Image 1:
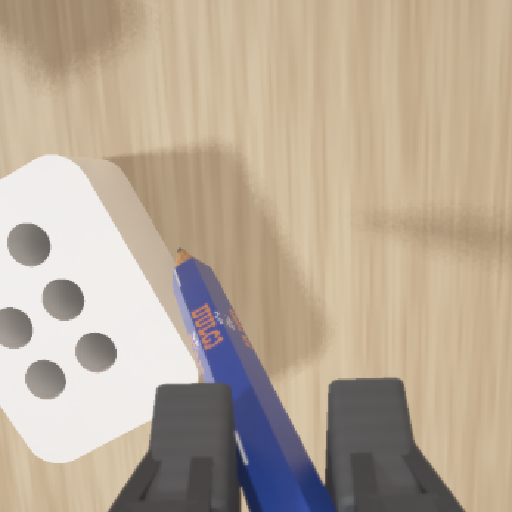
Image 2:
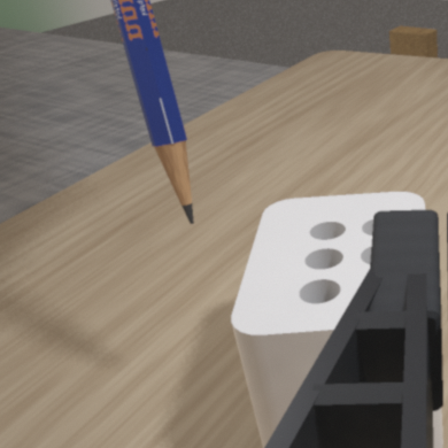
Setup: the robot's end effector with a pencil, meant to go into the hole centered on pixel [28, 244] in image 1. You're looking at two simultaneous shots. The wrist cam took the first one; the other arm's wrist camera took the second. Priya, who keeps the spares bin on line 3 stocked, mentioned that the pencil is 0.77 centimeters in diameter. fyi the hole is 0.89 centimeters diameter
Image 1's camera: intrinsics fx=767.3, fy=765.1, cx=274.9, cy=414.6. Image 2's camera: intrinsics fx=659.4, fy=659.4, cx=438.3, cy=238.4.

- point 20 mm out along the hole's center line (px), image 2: (307, 209)
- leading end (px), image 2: (192, 223)
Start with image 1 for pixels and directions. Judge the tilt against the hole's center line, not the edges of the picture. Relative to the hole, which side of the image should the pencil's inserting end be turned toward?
Right
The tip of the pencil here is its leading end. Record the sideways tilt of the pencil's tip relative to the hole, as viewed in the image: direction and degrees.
Left, 13°
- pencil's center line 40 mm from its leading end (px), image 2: (141, 39)
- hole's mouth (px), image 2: (319, 291)
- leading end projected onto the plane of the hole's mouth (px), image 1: (185, 244)
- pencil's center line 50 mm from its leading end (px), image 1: (223, 351)
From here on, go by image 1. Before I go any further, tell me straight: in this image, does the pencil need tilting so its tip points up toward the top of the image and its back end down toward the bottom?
No
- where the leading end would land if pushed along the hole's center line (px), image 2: (202, 261)
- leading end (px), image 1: (179, 249)
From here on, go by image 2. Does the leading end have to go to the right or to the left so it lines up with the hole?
right
